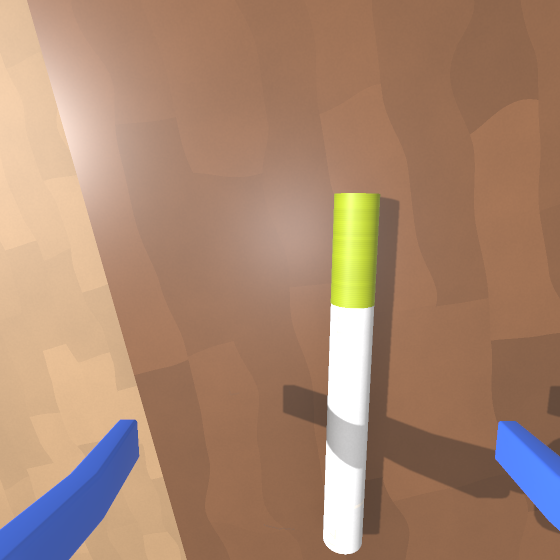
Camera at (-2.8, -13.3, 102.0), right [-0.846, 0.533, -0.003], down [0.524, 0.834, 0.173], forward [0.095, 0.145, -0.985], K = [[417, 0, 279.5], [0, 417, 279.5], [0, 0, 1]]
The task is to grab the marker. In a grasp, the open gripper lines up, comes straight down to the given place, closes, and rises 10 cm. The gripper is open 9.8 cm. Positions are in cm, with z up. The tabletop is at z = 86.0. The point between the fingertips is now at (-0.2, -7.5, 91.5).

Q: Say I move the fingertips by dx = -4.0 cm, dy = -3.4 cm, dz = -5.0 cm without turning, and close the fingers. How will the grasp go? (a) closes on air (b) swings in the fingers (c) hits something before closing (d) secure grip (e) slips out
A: d

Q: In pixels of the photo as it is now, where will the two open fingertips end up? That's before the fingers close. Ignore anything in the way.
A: (219, 240) and (483, 241)

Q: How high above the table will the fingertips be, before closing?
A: 0.5 cm
